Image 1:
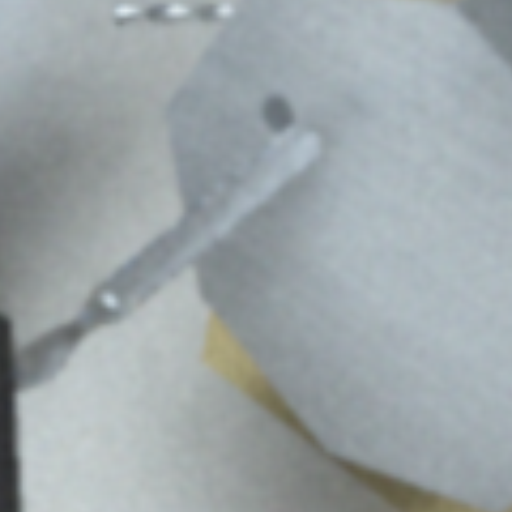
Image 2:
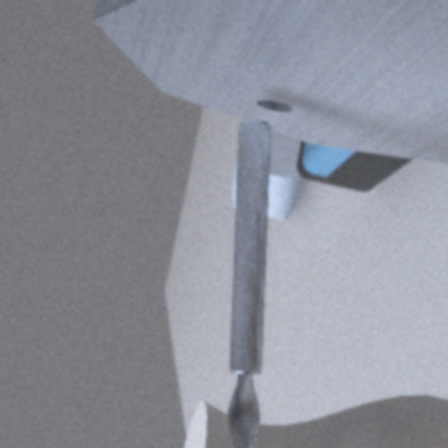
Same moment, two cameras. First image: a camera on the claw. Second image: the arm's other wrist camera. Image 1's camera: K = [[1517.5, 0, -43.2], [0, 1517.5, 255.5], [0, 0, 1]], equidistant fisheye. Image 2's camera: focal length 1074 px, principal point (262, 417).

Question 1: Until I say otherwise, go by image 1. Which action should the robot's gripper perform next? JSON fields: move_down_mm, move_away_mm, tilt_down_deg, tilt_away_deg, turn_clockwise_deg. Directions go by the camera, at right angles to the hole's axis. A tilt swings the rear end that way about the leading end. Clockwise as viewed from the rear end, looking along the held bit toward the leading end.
{"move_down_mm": -3.2, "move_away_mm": 5.3, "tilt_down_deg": -6, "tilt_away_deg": -6, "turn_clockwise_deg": 0}
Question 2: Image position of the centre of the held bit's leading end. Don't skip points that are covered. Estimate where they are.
(306, 139)
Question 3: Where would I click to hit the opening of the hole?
(278, 114)
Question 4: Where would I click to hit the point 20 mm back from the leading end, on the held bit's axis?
(152, 268)
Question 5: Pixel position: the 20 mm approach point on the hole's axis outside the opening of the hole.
(128, 209)
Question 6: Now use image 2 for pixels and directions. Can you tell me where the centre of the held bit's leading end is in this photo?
(255, 122)
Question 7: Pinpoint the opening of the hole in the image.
(274, 106)
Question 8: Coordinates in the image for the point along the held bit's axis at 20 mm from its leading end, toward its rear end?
(247, 319)
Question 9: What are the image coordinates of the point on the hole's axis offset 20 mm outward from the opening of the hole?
(240, 289)
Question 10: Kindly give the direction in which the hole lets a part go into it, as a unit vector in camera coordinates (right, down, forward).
[0.19, -0.98, -0.03]
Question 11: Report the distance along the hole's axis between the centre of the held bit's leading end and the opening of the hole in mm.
3.6 mm
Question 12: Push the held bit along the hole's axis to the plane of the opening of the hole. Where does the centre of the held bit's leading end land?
(261, 88)
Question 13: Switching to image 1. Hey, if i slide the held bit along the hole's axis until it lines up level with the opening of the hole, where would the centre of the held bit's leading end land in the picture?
(330, 123)
